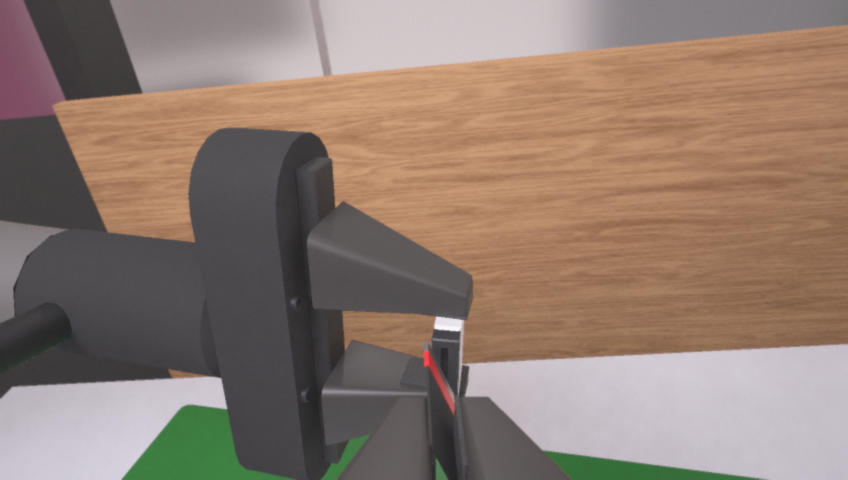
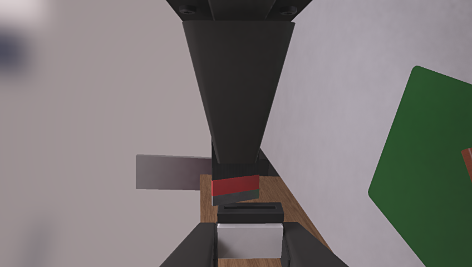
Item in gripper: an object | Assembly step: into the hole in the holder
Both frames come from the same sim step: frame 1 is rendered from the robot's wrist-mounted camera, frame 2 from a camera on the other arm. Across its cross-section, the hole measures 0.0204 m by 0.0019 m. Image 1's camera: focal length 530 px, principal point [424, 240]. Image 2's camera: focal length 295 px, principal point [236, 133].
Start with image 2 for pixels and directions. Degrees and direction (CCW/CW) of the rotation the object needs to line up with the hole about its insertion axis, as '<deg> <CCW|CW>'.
22 CW

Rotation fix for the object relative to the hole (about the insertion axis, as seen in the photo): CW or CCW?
CW

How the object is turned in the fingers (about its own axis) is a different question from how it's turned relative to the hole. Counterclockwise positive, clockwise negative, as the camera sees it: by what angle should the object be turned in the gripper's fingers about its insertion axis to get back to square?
-22°

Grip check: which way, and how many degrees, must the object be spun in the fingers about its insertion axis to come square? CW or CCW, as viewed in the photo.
CW 22°

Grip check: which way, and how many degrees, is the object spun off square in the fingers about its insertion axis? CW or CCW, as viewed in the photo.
CCW 22°

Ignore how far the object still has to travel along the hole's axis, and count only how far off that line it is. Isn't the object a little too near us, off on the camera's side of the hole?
Yes

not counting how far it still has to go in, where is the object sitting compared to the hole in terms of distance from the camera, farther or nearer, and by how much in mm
nearer, 1.5 mm

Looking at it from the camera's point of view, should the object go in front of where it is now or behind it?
behind

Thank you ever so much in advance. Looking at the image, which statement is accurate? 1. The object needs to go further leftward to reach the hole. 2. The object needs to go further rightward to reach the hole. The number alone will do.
2

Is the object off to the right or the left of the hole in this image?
The left

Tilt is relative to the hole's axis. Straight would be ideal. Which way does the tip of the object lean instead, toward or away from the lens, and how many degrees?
Toward the lens, 10°
